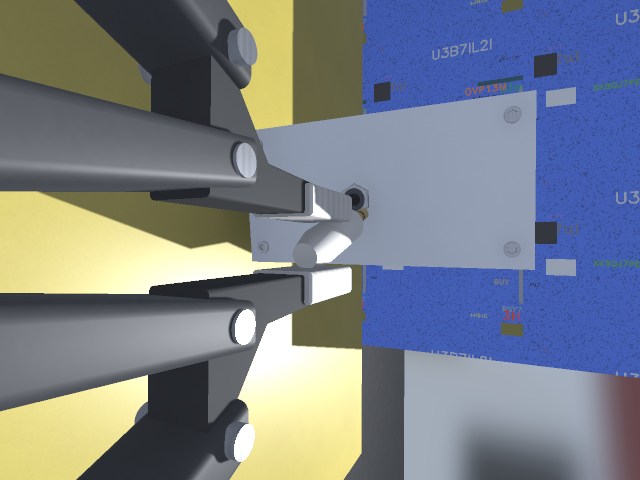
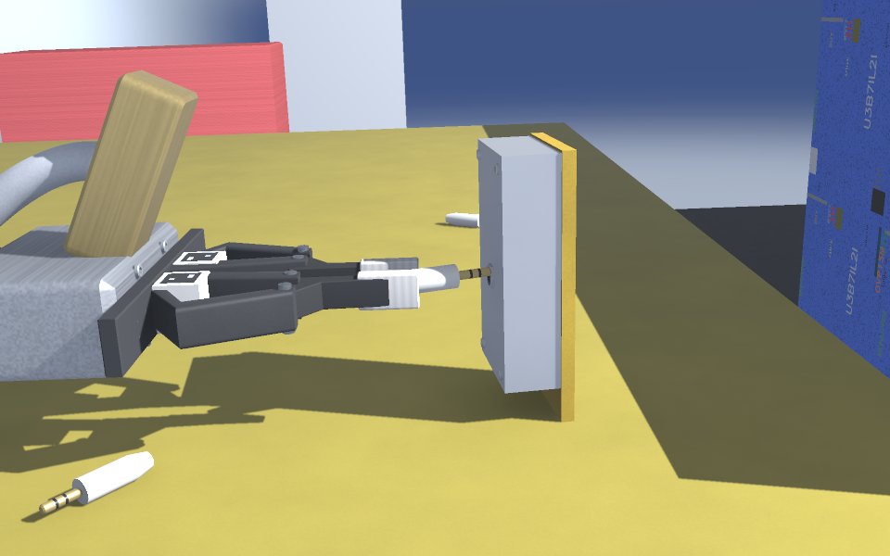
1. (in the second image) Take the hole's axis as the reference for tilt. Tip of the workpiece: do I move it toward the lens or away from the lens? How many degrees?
Toward the lens, 10°
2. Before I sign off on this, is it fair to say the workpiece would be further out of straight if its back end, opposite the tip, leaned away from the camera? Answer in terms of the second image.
No
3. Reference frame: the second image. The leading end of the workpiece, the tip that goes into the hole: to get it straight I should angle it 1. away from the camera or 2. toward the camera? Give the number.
2
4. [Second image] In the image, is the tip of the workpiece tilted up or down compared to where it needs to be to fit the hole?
up
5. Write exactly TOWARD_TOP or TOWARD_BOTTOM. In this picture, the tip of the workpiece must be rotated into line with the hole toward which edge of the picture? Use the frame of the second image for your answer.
TOWARD_BOTTOM
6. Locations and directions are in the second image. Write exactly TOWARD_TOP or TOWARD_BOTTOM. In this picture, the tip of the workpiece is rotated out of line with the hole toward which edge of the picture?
TOWARD_TOP
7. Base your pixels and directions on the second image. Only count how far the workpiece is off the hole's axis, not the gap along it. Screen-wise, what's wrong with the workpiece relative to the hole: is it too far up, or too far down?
It's too far up on the screen.
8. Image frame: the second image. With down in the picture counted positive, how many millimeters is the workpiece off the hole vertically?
-2 mm
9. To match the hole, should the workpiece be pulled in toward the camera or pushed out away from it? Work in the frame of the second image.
Pushed out
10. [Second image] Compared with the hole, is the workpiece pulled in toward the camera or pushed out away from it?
Pulled in
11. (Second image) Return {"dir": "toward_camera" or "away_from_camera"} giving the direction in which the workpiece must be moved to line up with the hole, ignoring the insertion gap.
{"dir": "away_from_camera"}
